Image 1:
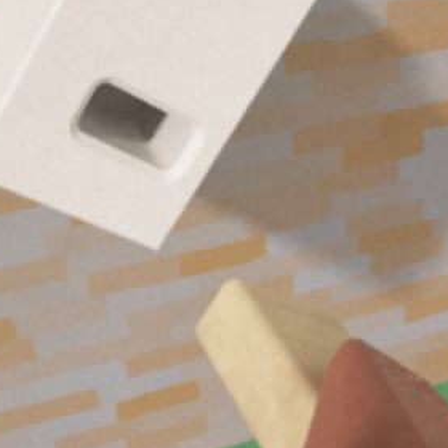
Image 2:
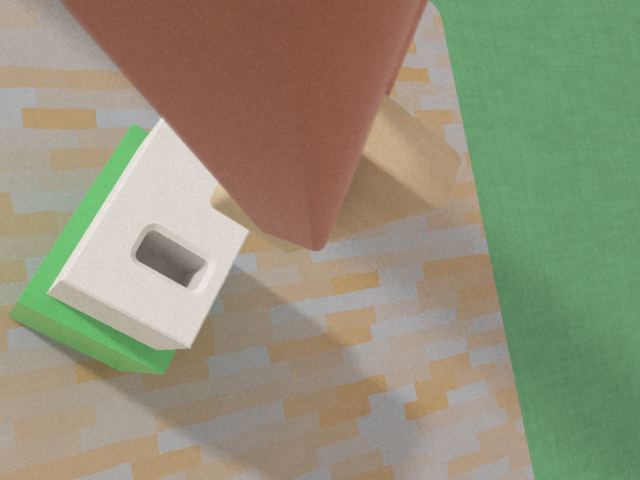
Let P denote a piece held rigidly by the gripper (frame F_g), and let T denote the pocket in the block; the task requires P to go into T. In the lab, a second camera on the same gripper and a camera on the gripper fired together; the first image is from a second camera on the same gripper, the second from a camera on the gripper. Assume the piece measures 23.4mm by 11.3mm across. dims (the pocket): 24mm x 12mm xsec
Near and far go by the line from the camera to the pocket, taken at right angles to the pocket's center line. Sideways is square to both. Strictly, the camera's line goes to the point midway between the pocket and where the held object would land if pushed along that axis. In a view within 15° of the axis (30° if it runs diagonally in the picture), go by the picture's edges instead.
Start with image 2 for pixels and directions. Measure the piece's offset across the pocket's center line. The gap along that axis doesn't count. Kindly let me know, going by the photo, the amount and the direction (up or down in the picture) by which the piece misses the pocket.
Up, 1.1 mm
